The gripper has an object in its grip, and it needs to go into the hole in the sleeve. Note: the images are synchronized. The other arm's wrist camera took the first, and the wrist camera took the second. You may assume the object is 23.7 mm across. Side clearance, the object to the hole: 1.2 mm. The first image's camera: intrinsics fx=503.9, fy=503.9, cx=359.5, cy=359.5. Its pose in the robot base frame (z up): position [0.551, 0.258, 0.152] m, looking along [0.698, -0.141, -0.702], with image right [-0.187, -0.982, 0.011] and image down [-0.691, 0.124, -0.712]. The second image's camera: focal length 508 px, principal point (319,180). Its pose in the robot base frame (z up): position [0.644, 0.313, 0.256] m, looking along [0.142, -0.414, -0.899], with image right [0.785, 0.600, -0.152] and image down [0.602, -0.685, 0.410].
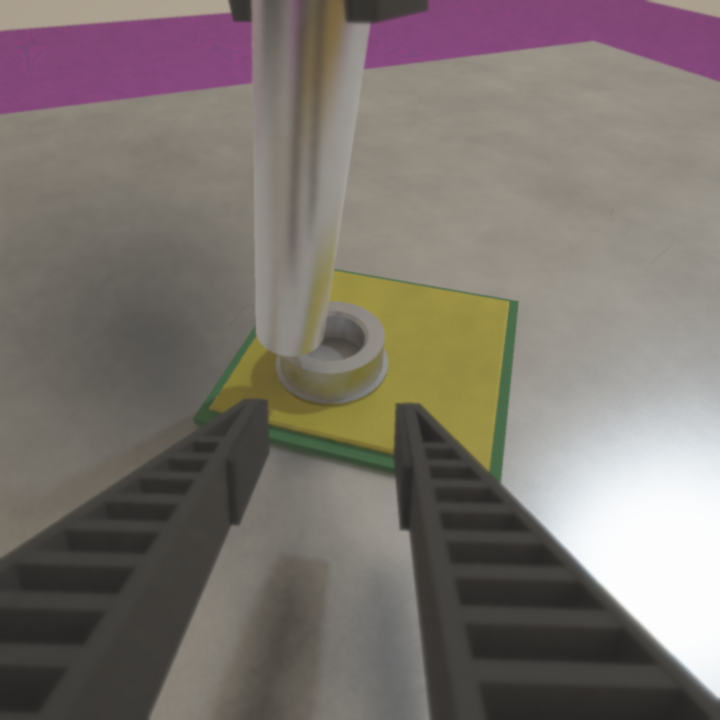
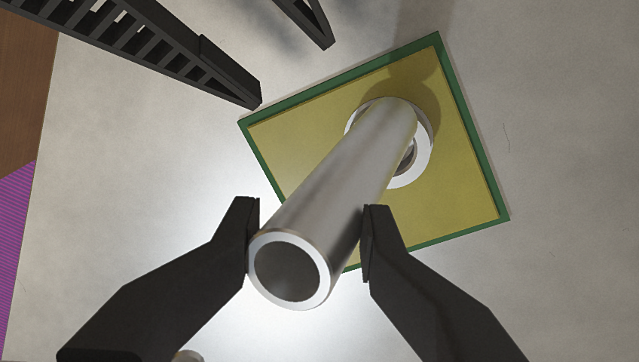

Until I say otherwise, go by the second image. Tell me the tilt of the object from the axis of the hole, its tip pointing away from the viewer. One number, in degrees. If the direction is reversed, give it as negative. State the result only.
-1
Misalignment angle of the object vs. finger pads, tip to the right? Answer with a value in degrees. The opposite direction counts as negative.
+18
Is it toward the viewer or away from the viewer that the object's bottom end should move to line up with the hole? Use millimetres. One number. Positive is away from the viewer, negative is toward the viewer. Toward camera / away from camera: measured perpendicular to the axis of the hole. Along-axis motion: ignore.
+18.5
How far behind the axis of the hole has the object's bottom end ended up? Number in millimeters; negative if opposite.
-18.5
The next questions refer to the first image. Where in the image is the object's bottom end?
(290,329)
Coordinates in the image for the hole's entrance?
(331,334)
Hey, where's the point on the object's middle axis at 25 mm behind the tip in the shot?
(294,276)
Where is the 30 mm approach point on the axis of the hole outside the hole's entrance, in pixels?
(328,269)
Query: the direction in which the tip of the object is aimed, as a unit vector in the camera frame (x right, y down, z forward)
[-0.15, 0.62, 0.77]
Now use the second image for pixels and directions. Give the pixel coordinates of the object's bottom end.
(391,122)
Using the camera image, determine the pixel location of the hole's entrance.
(387,150)
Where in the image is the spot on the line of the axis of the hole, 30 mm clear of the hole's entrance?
(384,174)
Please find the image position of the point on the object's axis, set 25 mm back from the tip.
(378,141)
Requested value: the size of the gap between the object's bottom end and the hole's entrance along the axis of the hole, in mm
13.7
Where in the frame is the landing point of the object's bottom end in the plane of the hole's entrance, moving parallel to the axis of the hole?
(391,113)
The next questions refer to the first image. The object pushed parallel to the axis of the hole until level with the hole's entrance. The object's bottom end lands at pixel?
(293,357)
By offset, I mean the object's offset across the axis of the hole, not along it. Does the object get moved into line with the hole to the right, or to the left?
right
